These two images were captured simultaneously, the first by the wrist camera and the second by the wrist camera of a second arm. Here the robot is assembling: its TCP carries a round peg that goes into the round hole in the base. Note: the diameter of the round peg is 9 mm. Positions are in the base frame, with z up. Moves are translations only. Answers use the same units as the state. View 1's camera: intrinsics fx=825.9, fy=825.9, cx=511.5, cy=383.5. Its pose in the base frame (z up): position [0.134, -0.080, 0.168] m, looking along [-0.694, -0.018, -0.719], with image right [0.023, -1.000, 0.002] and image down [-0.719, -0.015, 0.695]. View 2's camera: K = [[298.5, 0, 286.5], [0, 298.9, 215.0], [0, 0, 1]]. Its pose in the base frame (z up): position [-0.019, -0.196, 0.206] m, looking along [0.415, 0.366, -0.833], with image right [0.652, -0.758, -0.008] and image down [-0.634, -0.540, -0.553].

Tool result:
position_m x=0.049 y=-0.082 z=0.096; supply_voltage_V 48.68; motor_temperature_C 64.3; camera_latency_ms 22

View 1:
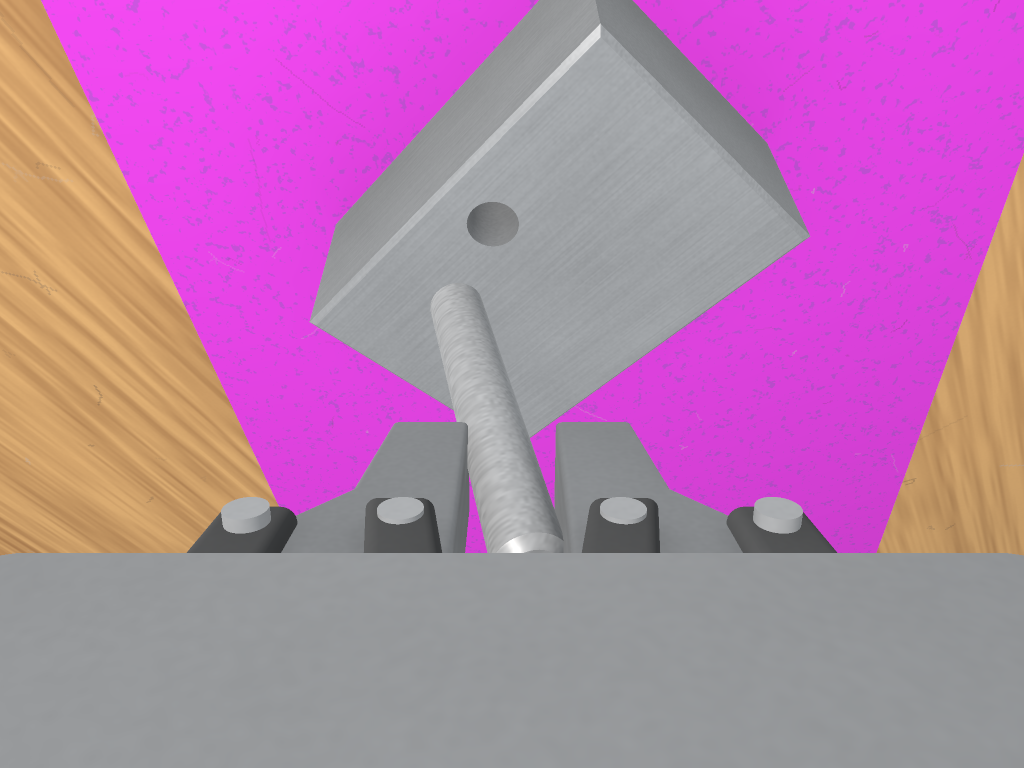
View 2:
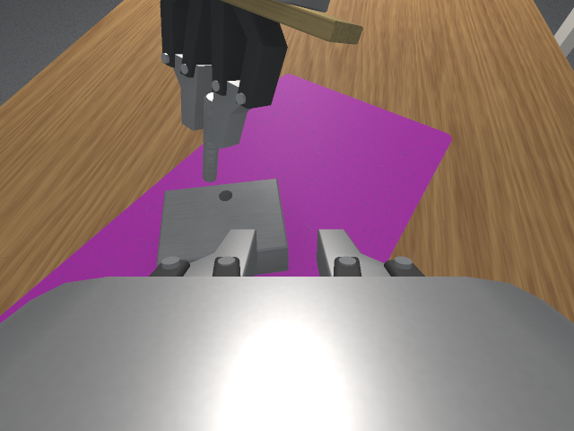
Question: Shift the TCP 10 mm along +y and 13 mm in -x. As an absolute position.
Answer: x=0.036 y=-0.072 z=0.096

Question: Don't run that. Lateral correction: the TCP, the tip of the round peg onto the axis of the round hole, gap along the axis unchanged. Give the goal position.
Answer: x=0.053 y=-0.088 z=0.096
